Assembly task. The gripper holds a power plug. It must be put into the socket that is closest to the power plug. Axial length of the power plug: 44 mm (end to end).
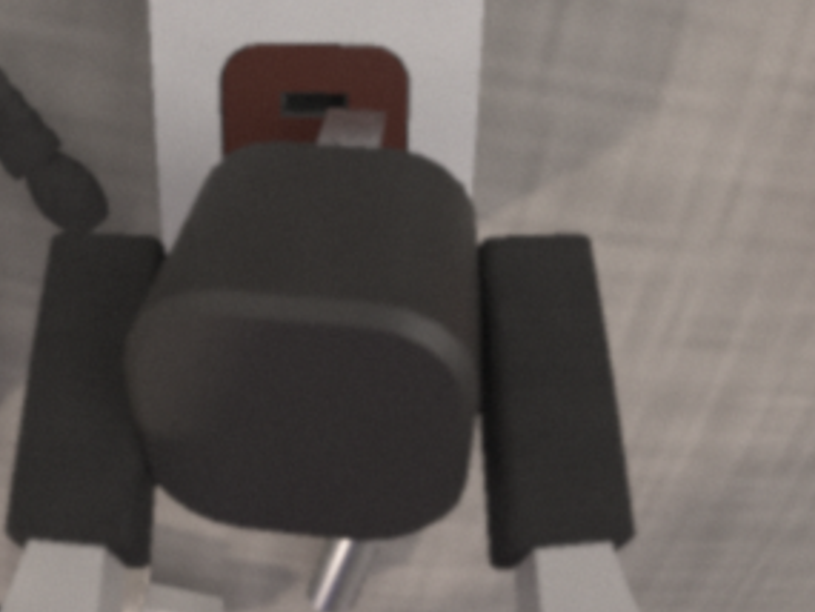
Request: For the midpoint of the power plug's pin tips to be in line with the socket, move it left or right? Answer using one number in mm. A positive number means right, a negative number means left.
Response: -4.8

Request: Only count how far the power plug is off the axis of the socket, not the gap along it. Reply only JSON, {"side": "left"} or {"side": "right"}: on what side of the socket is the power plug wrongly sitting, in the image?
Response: {"side": "right"}

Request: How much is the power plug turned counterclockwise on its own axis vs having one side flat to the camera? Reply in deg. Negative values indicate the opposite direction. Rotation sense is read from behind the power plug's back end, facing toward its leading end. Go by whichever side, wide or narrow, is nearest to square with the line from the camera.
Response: 9

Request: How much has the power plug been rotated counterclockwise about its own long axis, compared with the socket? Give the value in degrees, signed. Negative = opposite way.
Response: 0

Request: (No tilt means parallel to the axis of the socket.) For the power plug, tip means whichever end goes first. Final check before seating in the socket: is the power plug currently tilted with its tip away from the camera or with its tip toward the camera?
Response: It is tilted with its tip 4° toward the camera.

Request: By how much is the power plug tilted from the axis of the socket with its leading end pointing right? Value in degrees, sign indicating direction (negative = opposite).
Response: 6

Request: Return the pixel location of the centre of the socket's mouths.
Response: (314, 154)

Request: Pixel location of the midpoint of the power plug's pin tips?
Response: (355, 164)

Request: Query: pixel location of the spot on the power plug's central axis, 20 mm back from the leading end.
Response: (334, 262)

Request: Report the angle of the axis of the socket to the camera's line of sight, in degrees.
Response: 24

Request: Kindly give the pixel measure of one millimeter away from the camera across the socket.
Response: 7.7

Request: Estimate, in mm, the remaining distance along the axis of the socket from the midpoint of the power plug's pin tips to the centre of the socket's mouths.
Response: 3.1 mm
